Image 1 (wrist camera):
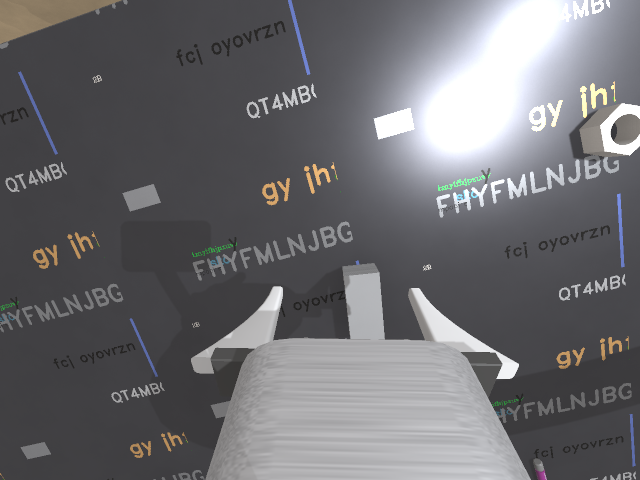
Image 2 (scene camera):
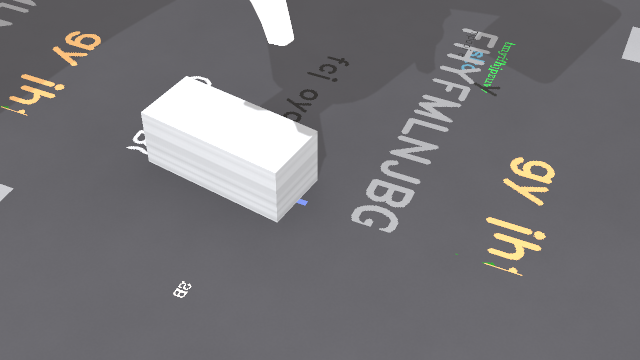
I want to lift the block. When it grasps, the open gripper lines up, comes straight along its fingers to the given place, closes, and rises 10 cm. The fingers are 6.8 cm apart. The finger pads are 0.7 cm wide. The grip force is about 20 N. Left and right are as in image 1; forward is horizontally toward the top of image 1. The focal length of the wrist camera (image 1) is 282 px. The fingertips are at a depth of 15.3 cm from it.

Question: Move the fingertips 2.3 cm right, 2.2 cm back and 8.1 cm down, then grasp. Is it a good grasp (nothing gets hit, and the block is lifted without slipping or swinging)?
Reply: Yes.

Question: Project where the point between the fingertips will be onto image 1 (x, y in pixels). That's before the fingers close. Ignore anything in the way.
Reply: (367, 278)
